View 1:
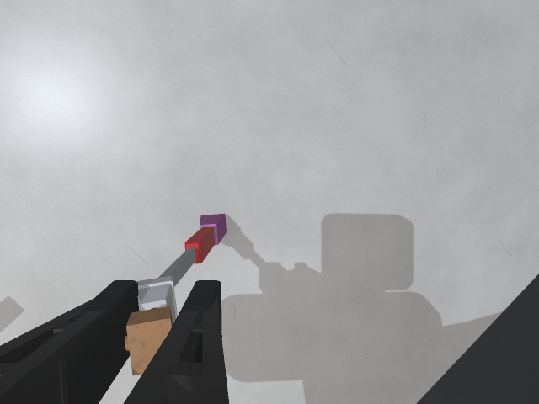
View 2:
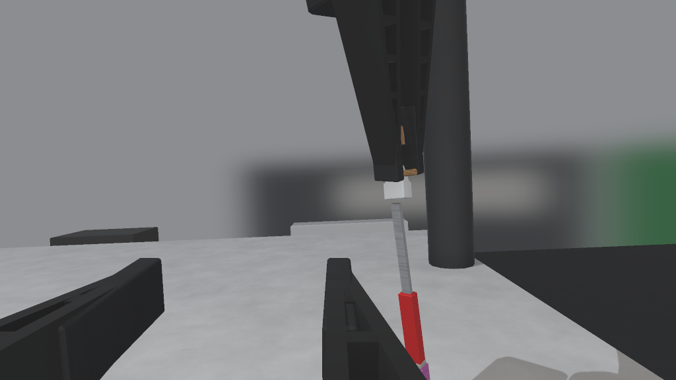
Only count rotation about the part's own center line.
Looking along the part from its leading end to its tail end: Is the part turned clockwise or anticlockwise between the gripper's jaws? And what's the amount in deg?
Clockwise, 7.4°

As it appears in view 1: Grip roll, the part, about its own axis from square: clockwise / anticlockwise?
Anticlockwise

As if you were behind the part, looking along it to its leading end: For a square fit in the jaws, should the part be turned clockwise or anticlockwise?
Clockwise
